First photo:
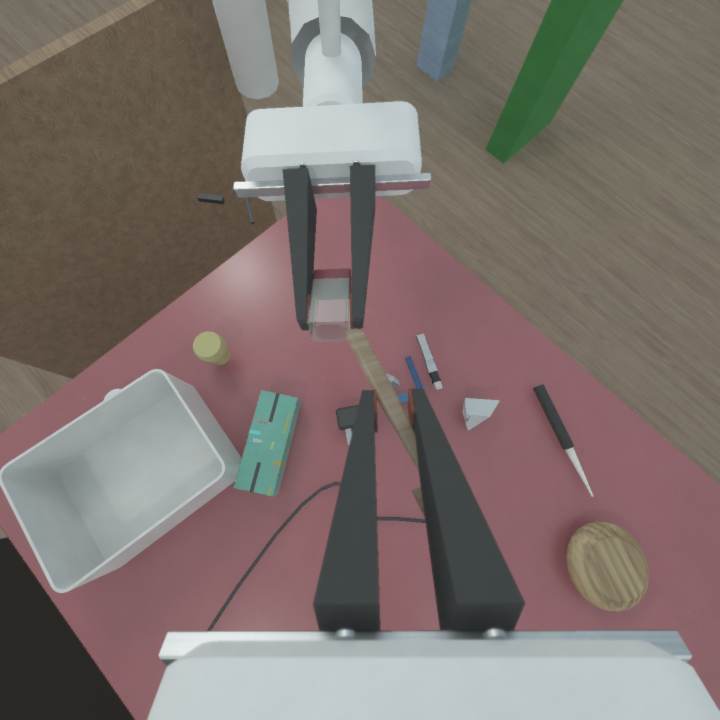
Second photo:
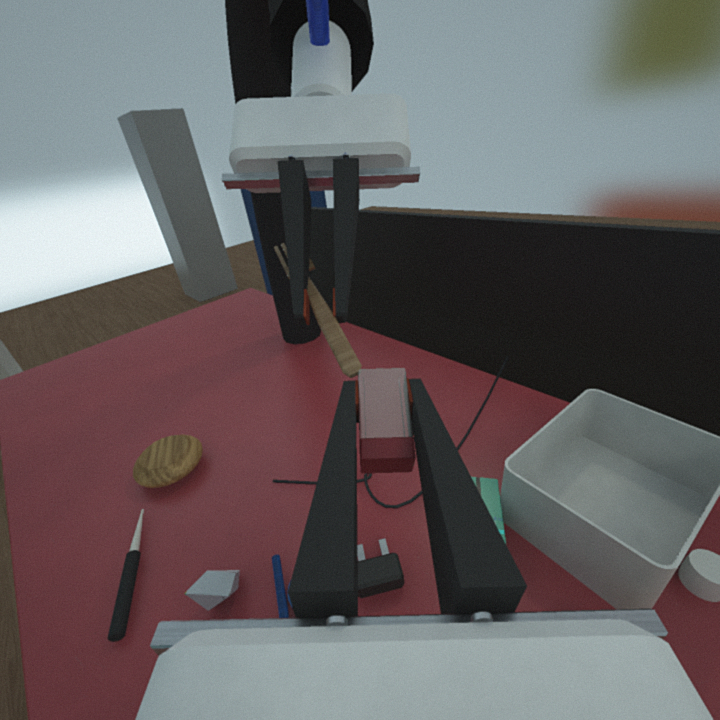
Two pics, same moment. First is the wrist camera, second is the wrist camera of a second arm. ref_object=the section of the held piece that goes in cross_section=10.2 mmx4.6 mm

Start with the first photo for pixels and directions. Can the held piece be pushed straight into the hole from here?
No. Tilt the held piece's tail end 22.1° left, pivoting on its leading end. Turn it 8.6° counterclockwise, as seen from its tail end. Shift the held piece 12.8 mm left and 3.3 mm away from the camera. Then guide it straight in.

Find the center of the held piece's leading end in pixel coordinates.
[352, 330]

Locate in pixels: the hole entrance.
[330, 332]

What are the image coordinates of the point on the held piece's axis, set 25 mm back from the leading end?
[370, 364]

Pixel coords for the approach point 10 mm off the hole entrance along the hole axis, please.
[329, 345]

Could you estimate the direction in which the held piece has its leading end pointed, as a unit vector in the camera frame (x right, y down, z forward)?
[-0.38, -0.75, 0.55]

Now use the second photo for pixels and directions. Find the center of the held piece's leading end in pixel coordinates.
[355, 374]

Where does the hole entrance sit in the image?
[381, 378]

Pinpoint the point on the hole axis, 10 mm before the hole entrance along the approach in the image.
[380, 361]

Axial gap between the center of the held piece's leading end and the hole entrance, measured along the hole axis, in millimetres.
1.3 mm

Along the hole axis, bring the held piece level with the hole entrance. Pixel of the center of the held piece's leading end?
[355, 376]

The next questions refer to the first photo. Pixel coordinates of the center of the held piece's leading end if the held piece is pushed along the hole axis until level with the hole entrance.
[352, 329]

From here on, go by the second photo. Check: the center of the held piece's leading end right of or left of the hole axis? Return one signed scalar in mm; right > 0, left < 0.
-13.0

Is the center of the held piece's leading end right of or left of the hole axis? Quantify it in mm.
13.0 mm left
